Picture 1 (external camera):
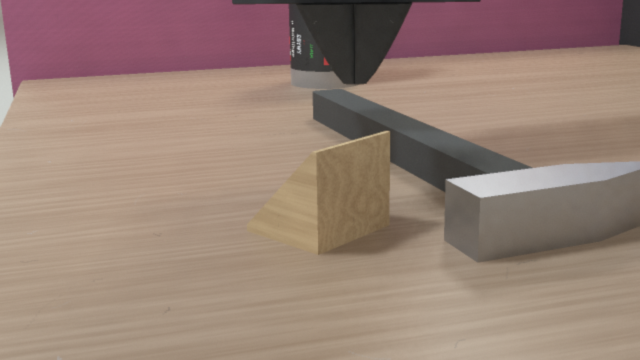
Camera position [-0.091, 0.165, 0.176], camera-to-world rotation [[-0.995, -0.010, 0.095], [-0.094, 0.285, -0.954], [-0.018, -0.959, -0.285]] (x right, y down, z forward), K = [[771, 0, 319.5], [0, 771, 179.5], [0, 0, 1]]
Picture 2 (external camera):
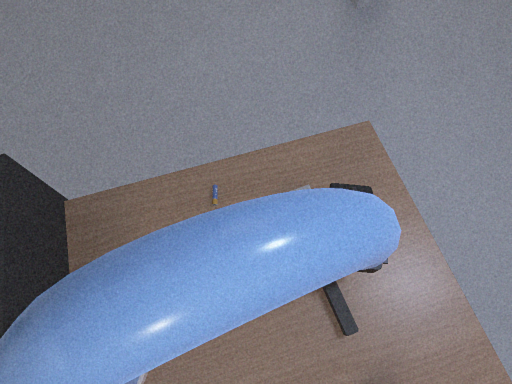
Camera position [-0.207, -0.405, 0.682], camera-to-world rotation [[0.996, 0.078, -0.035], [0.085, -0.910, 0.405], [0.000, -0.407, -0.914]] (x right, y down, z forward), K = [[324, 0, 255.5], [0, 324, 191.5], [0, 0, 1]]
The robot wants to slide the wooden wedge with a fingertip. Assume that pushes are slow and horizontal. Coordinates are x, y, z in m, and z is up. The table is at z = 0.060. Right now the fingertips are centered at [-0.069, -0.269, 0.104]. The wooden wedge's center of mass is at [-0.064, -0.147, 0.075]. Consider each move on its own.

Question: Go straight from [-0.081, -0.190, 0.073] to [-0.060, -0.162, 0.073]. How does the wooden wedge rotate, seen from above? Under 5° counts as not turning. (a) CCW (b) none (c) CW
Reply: a

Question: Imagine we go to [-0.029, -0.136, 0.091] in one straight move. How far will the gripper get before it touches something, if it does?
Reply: All the way

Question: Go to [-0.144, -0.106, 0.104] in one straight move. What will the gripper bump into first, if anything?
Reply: Nothing
